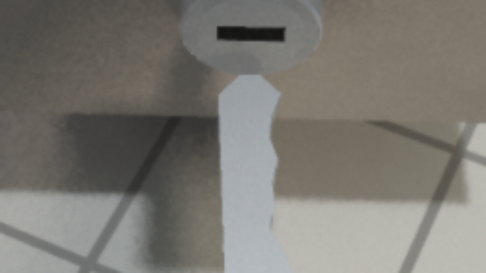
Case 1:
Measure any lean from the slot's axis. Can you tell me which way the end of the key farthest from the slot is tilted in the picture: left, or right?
Right

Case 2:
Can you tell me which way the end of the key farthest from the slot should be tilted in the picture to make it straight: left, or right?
Left
